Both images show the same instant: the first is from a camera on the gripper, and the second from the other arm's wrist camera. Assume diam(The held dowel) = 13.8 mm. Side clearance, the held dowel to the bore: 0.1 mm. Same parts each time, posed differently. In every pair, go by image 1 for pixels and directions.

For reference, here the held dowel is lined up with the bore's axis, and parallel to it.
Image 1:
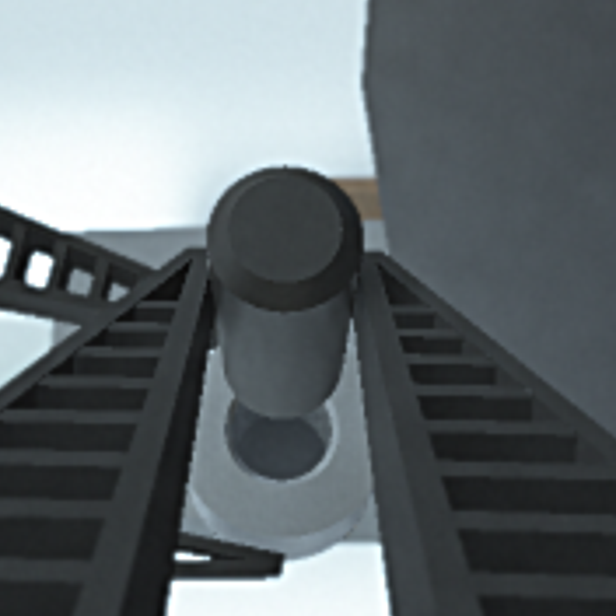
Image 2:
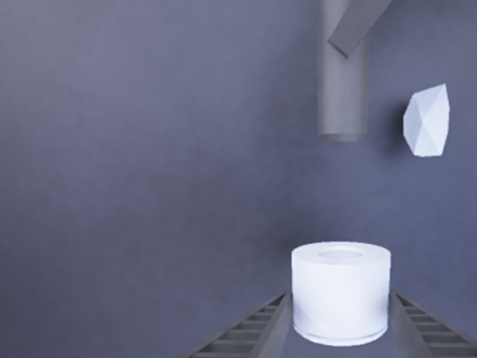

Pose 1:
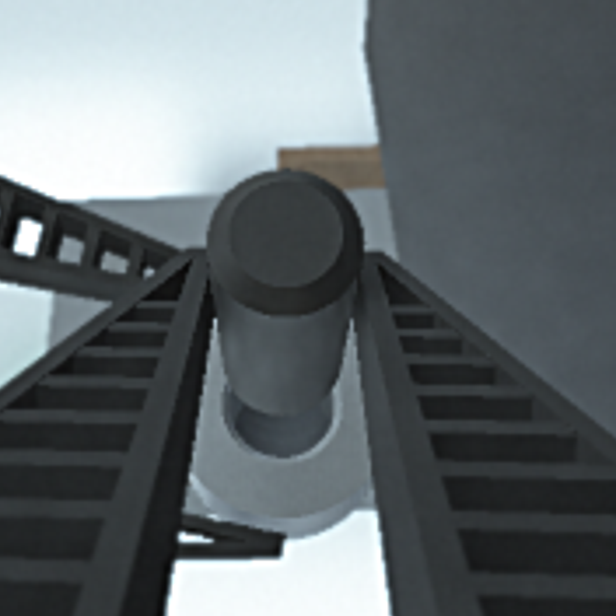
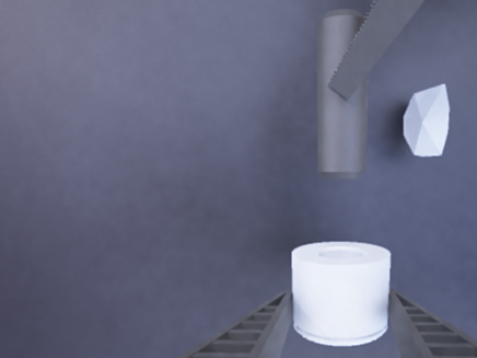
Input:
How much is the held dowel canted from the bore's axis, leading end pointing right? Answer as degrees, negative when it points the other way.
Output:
0

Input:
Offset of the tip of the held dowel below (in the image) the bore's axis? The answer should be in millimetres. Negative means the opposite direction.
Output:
0.0

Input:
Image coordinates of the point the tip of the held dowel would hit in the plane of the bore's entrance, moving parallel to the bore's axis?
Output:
(281, 403)

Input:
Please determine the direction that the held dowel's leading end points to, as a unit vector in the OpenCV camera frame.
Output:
[0.03, 0.39, 0.92]

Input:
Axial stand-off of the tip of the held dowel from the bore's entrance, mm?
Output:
21.9 mm

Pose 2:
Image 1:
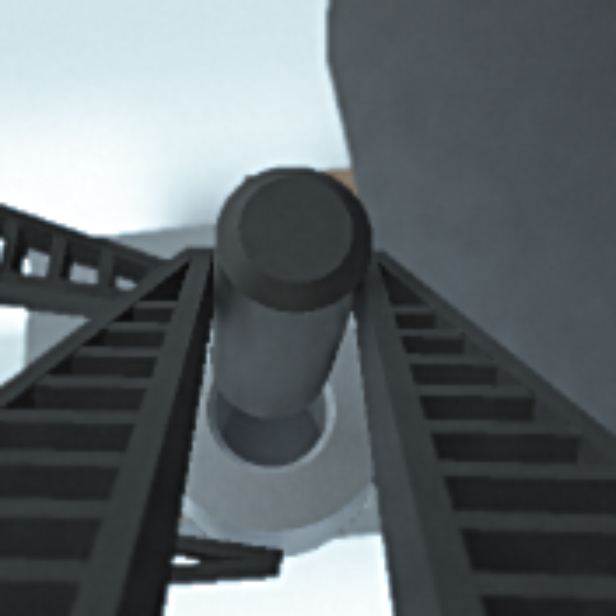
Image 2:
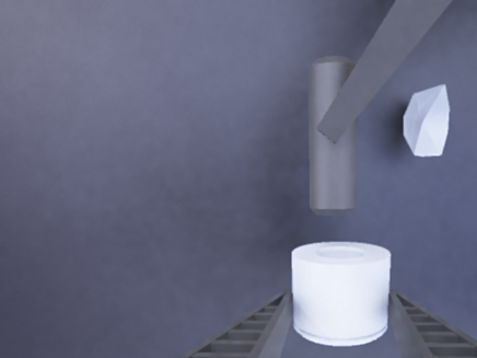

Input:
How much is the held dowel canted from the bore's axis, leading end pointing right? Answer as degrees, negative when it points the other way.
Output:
-3

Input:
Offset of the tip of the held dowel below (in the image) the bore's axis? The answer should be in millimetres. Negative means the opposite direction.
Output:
-2.4

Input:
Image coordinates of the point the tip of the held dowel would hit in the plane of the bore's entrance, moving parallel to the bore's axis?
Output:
(270, 389)

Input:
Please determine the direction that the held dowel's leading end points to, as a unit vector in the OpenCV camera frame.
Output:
[-0.02, 0.41, 0.91]

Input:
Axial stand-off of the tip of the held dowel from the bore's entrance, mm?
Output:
11.5 mm

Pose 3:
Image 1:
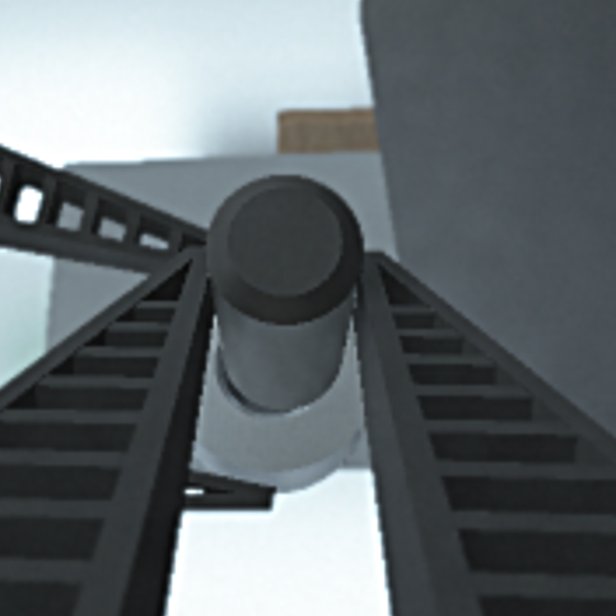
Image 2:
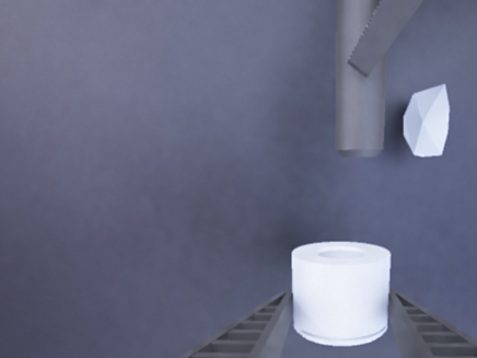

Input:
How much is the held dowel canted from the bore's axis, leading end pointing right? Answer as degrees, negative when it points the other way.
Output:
0

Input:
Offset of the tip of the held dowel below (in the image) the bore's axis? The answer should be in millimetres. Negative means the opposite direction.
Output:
+5.3

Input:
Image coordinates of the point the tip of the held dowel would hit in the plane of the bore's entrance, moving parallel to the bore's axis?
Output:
(282, 401)

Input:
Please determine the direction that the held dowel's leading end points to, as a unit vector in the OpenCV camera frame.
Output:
[0.03, 0.36, 0.93]

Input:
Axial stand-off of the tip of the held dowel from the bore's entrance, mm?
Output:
27.8 mm
